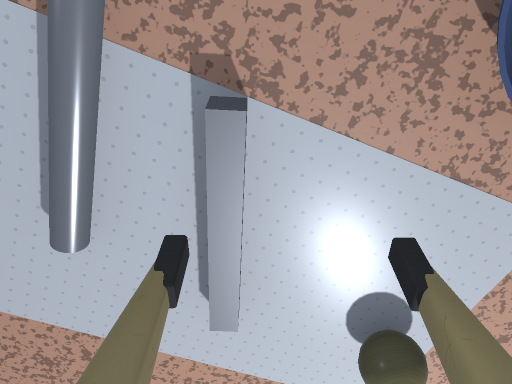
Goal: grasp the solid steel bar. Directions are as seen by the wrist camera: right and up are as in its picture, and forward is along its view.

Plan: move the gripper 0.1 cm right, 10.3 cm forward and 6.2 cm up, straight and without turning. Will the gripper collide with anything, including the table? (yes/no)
yes
